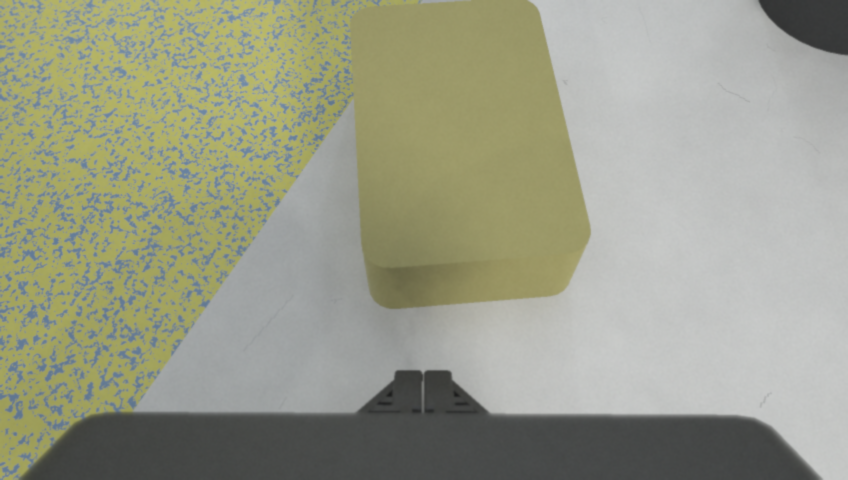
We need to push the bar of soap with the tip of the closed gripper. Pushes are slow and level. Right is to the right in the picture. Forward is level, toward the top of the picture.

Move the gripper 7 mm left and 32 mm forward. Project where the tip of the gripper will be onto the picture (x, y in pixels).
(396, 259)

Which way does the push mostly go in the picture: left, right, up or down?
up

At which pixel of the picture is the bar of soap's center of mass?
(457, 145)

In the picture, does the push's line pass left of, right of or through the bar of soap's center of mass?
Left of it

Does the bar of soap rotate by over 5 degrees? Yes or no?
Yes
